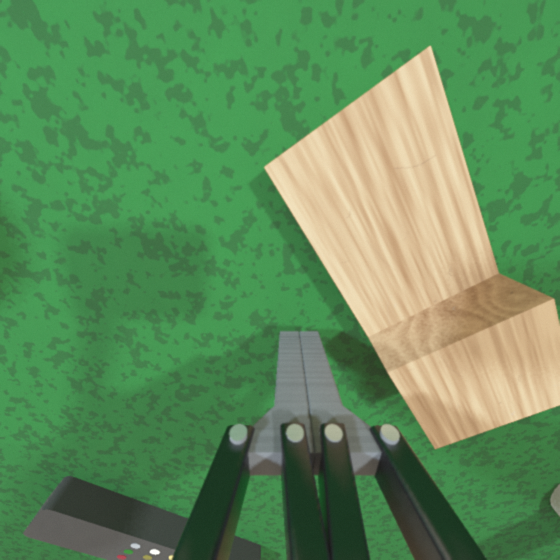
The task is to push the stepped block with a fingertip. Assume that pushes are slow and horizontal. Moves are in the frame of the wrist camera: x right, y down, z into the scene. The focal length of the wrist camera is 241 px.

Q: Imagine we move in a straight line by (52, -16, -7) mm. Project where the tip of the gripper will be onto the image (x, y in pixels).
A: (418, 308)

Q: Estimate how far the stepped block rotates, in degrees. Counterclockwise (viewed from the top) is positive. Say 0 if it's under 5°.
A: 0
